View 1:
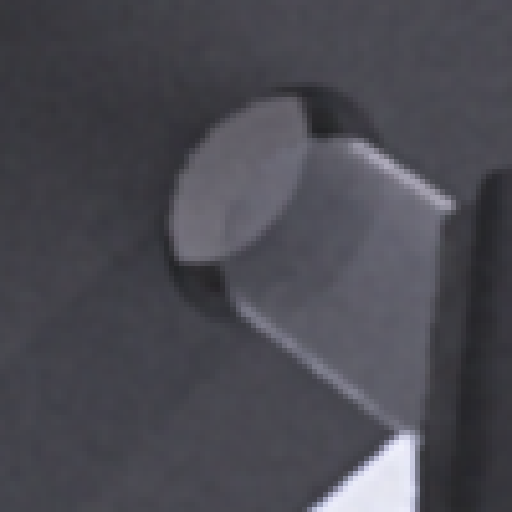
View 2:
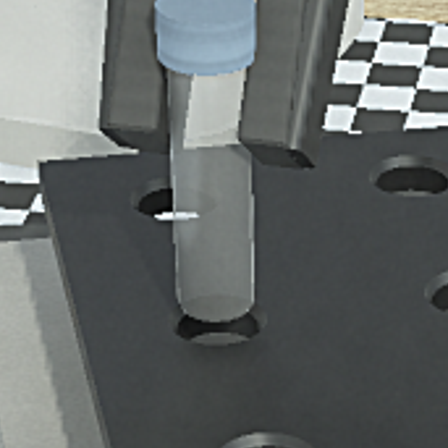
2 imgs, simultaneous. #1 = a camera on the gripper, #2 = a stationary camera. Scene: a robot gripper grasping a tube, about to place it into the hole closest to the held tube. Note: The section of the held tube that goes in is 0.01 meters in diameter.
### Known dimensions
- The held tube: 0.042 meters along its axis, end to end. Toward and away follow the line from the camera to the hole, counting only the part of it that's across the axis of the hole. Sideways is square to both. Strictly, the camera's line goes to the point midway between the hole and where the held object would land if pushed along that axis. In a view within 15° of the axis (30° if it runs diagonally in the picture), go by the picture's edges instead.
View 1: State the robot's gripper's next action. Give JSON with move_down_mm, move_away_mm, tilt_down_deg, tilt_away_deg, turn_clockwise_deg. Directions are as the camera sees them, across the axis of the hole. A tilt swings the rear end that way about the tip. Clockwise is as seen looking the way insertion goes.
{"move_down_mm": -0.1, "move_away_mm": 0.0, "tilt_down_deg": 0, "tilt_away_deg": 0, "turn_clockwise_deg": 0}
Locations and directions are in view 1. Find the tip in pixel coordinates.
[299, 226]
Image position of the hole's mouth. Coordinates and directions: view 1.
[276, 205]
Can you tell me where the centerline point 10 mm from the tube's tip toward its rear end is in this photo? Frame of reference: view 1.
[419, 311]
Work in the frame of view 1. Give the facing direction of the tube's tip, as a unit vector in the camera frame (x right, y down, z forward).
[-0.62, -0.31, 0.72]
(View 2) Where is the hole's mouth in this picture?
[217, 319]
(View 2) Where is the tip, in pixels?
[216, 304]
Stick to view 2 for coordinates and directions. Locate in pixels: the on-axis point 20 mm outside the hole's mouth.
[212, 182]
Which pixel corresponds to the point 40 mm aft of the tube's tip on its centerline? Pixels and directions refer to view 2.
[205, 19]
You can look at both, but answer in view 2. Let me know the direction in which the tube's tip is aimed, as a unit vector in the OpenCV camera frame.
[-0.06, 0.83, 0.56]
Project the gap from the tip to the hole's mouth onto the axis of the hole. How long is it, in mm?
2.2 mm
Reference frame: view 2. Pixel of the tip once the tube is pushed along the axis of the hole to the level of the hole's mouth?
[217, 318]
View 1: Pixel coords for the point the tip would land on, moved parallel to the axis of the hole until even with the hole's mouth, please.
[274, 208]
